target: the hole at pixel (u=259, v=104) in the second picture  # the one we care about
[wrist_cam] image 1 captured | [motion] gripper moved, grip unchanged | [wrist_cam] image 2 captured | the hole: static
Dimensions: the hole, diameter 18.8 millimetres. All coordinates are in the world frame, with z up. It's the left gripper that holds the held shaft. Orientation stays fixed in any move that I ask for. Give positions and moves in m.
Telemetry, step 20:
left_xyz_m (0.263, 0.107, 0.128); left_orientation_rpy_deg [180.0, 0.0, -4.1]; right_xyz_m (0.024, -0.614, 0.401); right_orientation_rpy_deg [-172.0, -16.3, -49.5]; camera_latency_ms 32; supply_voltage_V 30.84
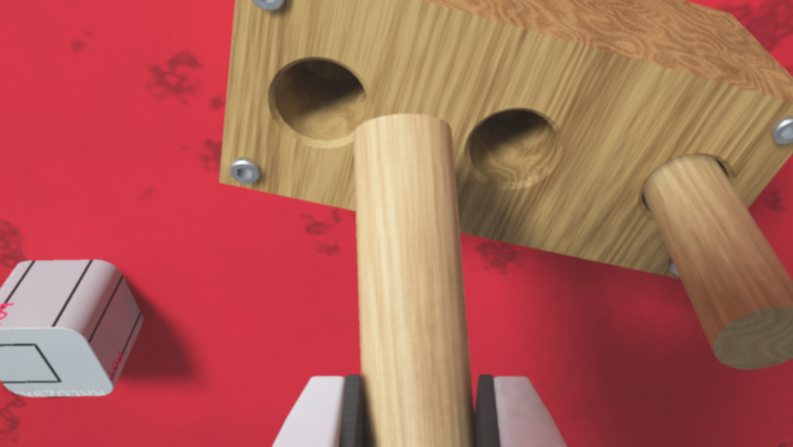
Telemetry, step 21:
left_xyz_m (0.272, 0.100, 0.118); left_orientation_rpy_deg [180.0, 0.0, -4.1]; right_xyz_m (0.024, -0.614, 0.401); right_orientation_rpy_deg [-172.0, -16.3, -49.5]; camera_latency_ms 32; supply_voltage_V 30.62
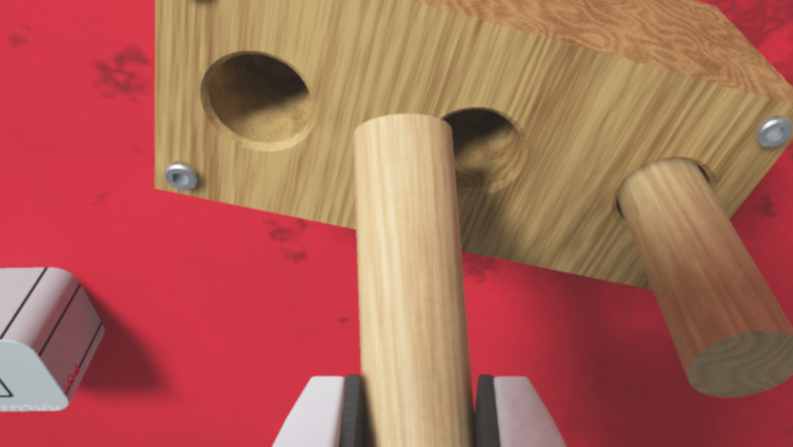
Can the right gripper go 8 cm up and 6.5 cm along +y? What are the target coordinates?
(0.024, -0.549, 0.481)
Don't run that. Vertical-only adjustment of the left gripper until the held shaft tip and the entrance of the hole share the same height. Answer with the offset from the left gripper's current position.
(0.000, 0.000, -0.007)
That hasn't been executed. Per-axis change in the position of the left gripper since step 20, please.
(0.009, -0.007, -0.010)
